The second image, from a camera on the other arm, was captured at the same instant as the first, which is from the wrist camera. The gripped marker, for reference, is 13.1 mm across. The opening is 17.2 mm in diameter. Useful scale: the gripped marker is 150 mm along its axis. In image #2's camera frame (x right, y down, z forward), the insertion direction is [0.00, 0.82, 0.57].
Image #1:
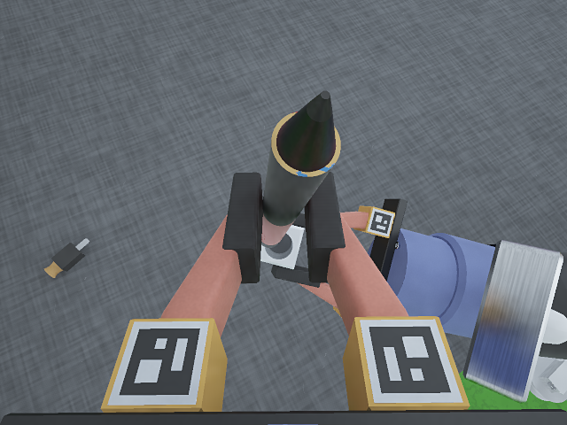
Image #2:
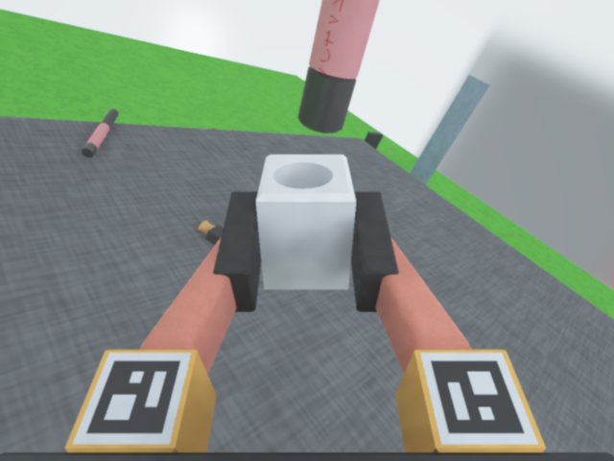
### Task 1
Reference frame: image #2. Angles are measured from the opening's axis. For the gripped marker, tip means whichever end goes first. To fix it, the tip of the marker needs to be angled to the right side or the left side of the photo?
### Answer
It needs to be angled to the right side.
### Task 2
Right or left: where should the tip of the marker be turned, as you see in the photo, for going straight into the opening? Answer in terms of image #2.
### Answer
right
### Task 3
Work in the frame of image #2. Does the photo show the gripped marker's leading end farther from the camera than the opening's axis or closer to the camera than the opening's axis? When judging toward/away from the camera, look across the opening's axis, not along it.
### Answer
Farther
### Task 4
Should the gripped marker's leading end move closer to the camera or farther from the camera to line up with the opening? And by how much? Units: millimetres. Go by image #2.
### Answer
Closer, 6.6 mm
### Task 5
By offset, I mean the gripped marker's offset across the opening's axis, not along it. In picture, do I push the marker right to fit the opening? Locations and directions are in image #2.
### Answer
No
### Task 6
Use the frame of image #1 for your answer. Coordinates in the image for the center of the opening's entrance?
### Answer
(278, 245)
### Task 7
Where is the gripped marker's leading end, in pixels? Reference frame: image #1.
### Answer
(269, 236)
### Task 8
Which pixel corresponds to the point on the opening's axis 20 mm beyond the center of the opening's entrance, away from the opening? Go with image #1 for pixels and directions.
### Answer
(278, 248)
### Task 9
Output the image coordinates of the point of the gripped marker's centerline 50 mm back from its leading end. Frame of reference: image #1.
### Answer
(275, 221)
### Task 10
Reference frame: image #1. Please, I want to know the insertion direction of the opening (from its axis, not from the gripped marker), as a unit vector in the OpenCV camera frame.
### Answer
[0.00, 0.00, 1.00]
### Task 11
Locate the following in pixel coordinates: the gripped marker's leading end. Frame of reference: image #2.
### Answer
(319, 124)
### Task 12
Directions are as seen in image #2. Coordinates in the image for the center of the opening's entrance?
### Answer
(303, 174)
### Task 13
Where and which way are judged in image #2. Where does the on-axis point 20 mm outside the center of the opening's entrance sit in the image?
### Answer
(302, 103)
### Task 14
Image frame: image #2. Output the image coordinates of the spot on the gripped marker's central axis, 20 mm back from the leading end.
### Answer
(338, 48)
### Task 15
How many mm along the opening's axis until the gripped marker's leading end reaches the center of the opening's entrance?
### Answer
12.2 mm
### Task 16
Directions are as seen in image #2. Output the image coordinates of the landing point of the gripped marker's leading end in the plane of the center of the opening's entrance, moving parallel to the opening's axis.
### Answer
(318, 165)
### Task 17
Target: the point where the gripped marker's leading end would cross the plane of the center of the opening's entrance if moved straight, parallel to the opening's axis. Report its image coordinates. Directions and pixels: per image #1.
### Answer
(270, 235)
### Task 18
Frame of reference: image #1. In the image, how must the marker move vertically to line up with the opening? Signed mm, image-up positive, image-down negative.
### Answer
-6.1 mm
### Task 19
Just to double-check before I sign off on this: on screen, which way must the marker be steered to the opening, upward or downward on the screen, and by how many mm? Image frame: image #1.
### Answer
Downward, 6.1 mm
